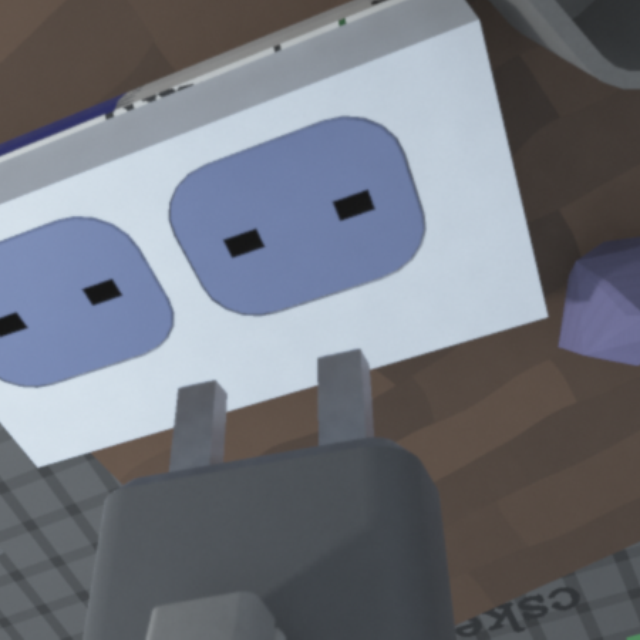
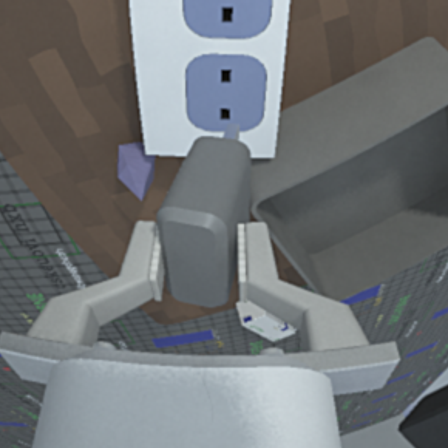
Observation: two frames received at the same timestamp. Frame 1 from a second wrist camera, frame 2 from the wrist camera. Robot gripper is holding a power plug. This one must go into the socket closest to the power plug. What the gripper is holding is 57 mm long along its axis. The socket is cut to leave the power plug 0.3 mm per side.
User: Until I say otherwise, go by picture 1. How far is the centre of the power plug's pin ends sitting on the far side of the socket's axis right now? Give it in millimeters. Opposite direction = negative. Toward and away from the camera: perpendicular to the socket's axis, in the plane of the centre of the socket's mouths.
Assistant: -1.8
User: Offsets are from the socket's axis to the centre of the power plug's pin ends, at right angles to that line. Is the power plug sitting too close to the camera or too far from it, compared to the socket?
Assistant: Too close
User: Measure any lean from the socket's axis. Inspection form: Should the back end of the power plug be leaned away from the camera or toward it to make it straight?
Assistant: The back end should be leaned 14° toward the camera.
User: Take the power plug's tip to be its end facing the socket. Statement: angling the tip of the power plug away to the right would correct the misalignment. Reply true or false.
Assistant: false
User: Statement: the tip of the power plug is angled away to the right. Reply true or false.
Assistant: true
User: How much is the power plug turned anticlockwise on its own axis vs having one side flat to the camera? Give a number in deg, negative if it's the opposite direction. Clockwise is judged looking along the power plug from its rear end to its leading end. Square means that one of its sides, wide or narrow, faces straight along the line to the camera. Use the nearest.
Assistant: 24
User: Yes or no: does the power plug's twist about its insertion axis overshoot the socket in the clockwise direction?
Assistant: No
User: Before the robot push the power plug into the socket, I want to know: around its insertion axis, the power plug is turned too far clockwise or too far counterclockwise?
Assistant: Too far counterclockwise
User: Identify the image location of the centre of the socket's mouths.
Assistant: x=298, y=224
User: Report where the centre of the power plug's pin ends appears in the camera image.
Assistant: x=270, y=373
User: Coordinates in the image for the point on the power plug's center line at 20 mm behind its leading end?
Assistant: x=267, y=502
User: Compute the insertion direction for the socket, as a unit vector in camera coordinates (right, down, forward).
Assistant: [0.00, -0.60, 0.80]
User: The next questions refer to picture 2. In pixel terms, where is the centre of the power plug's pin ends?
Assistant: x=233, y=154
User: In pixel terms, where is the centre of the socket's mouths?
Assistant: x=225, y=95
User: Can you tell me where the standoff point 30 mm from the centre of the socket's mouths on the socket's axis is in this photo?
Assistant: x=224, y=140
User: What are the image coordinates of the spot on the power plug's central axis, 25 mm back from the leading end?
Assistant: x=218, y=197
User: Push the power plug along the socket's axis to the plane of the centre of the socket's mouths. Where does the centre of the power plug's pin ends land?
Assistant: x=233, y=86
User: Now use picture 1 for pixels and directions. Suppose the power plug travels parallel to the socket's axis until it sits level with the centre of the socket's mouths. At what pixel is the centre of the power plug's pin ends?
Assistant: x=264, y=219
